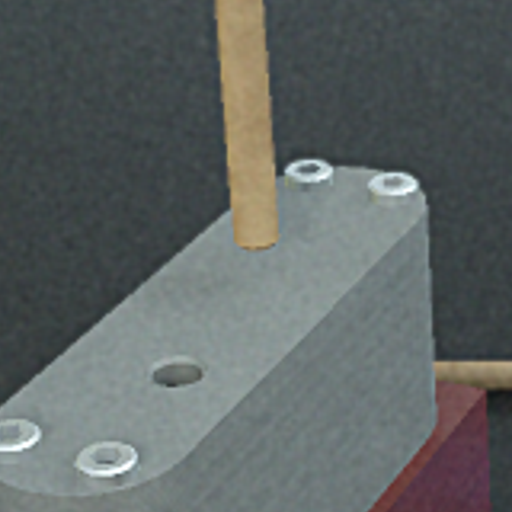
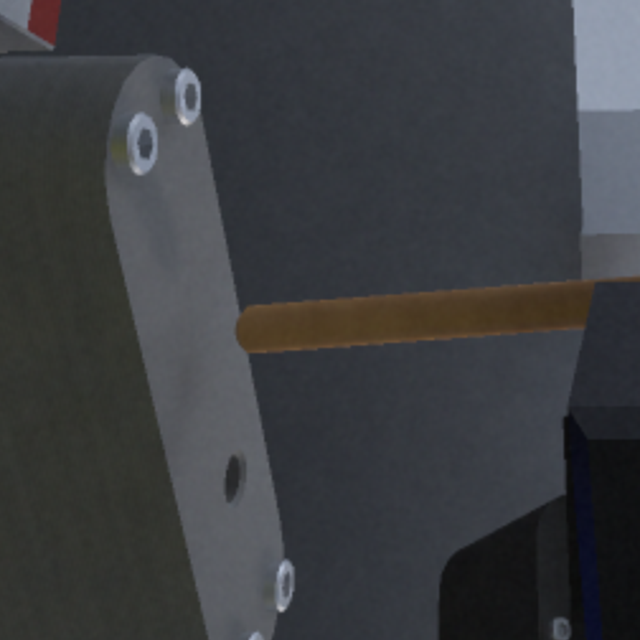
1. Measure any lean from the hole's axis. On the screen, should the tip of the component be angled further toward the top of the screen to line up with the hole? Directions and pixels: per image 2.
Yes
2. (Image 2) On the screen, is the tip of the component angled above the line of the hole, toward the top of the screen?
No
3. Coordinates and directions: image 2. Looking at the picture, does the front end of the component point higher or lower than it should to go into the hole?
lower
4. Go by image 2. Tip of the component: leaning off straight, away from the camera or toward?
Away
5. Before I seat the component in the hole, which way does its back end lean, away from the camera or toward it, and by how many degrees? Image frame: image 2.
Toward the camera, by 4.9 degrees.
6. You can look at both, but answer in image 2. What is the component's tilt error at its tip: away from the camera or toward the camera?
The tip is off by 4.9° away from the camera.
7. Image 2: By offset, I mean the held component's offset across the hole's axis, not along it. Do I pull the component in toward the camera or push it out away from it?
Push it out away from the camera, 12.3 mm.
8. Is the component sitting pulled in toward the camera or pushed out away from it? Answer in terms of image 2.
Pulled in toward the camera, 12.3 mm.
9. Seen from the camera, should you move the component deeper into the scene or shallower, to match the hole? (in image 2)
Deeper
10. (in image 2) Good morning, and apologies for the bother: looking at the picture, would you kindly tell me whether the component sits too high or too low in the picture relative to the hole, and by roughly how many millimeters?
Too high, by 14.6 mm
